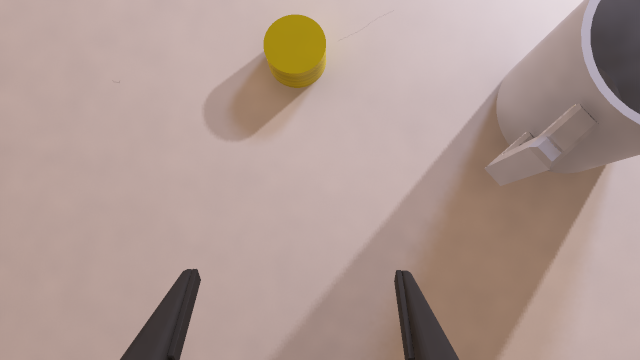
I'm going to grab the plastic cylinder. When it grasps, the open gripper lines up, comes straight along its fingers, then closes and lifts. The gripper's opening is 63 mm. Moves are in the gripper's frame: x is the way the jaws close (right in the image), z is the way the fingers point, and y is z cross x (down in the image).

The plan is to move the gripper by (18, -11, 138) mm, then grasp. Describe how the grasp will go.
A finger hits the plastic cylinder on the way in.
